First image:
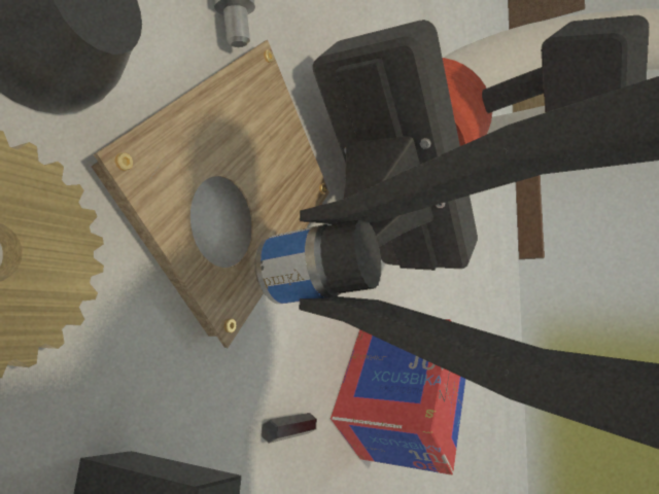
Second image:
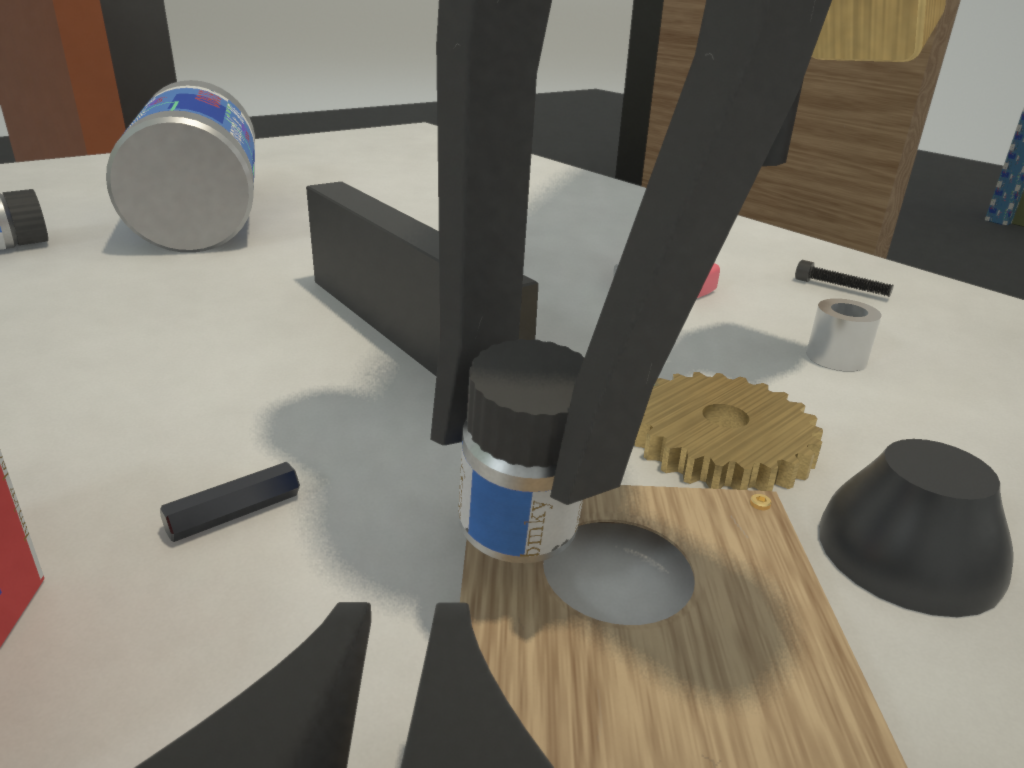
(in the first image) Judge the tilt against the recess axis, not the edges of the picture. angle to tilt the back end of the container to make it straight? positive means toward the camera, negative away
+4°

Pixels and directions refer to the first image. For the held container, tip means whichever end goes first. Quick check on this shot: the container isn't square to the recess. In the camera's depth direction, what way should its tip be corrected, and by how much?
Away from the camera, 4°

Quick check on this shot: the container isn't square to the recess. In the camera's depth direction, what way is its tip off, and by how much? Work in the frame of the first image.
Toward the camera, 4°

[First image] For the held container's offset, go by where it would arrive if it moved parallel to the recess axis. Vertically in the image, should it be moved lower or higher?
Higher

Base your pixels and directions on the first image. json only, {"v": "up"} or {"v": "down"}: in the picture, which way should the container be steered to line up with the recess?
{"v": "up"}

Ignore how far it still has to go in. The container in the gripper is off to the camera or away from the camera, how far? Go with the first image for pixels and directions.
Away from the camera, 12 mm.

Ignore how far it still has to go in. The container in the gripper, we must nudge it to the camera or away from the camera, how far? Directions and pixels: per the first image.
To the camera, 12 mm.

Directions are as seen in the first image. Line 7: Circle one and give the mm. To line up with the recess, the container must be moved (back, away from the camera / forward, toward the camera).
Forward, toward the camera, 12 mm

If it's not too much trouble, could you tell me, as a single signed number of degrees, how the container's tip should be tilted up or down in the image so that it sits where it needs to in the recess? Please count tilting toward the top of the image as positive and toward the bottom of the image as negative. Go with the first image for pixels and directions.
+6°
